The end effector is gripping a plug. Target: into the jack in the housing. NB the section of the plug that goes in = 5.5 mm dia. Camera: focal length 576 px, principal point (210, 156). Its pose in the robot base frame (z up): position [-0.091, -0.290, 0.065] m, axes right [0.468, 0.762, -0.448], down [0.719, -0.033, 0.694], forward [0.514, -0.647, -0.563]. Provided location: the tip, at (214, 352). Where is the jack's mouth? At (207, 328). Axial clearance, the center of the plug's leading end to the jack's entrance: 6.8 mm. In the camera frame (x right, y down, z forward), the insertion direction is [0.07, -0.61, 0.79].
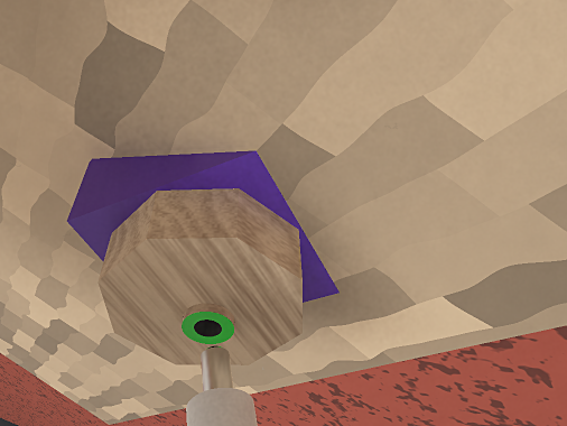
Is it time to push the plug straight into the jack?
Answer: Not yet. Tilt the plug's tail end 9 deg left, pivoting on its tip. Move the plug 1.7 mm left and 2.3 mm to the far side. Then push it straight in.
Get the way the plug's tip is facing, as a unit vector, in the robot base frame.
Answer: [-0.06, -0.56, -0.83]
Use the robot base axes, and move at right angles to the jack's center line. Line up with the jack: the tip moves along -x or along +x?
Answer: +x
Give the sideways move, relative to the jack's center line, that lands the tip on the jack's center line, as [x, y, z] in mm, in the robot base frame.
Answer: [1.1, -2.3, 1.1]
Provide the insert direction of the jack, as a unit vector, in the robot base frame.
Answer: [0.00, -0.44, -0.90]
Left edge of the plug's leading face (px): (204, 352)
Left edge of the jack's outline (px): (193, 327)
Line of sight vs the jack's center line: 54 deg
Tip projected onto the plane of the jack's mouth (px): (216, 322)
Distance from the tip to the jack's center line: 2.8 mm
